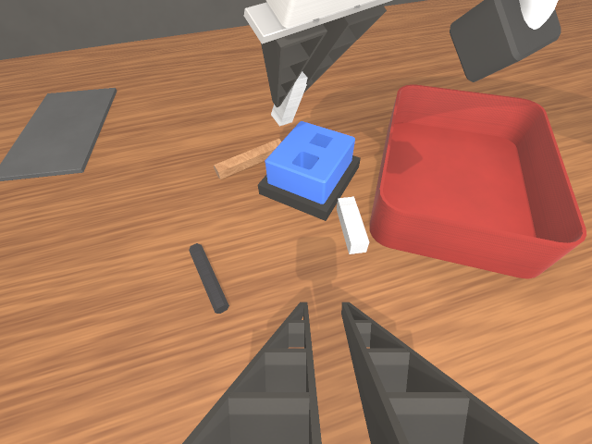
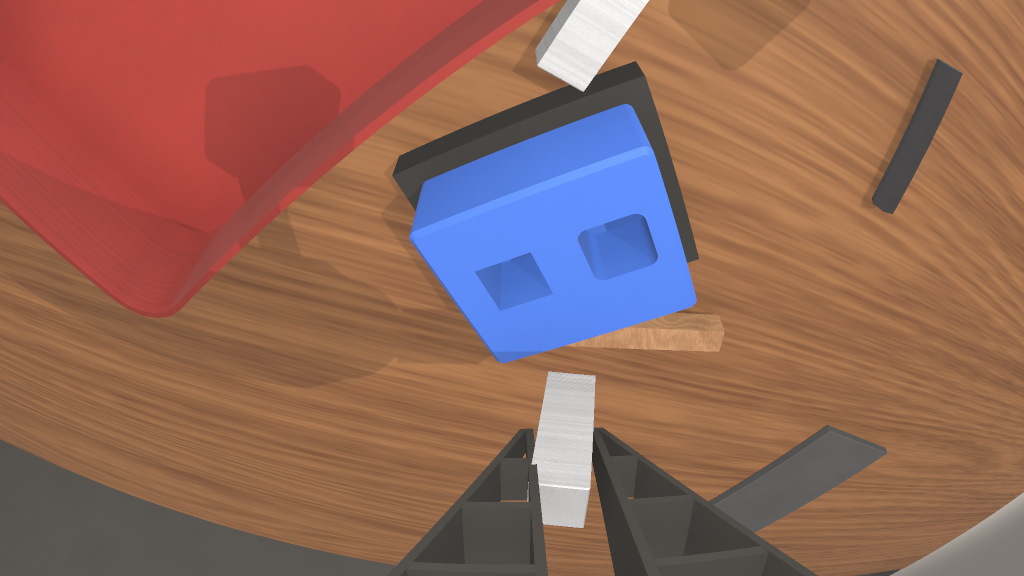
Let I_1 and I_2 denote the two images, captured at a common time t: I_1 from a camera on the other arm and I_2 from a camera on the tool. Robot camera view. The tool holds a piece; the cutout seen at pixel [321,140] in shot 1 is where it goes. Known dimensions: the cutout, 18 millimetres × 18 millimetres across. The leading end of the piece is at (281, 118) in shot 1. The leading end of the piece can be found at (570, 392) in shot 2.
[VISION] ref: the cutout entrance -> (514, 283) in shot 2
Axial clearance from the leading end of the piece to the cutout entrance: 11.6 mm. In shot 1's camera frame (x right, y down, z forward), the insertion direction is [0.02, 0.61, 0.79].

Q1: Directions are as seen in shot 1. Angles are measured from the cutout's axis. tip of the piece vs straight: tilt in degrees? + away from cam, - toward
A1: +10°
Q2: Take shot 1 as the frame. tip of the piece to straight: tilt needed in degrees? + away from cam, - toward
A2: -10°
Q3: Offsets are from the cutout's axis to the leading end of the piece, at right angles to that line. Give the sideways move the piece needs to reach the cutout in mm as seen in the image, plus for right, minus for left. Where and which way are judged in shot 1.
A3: +39.2 mm
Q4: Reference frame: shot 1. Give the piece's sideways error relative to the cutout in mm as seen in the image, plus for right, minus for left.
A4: -39.2 mm
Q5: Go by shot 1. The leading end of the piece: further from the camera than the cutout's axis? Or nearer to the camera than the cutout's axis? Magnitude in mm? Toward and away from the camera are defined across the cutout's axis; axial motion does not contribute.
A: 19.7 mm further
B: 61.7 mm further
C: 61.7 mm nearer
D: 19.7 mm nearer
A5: A
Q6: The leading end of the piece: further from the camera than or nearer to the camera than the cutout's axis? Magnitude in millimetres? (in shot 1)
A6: Further, 19.7 mm
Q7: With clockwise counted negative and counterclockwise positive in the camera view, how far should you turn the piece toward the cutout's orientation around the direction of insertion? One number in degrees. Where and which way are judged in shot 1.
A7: +24°
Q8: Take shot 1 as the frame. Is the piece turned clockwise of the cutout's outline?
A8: Yes.
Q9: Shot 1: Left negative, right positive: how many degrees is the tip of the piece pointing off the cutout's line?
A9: -18°
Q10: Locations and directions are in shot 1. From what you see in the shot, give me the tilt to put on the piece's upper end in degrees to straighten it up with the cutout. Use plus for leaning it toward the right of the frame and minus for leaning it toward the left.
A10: -18°
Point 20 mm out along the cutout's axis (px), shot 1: (322, 122)
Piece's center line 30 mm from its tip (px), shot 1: (289, 94)
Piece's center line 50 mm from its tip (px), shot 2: (557, 497)
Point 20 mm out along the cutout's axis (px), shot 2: (514, 331)
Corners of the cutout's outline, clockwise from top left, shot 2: (474, 271), (530, 252), (553, 294), (500, 310)
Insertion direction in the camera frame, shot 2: [0.00, -0.68, 0.73]
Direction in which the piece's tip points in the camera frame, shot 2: [0.15, -0.41, 0.90]
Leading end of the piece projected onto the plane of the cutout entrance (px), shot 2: (567, 366)
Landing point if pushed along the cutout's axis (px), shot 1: (282, 128)
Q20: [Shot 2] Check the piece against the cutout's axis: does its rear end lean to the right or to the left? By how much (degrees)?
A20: Left, 7°
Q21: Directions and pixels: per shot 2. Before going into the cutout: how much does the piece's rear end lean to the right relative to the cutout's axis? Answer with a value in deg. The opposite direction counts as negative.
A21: -7
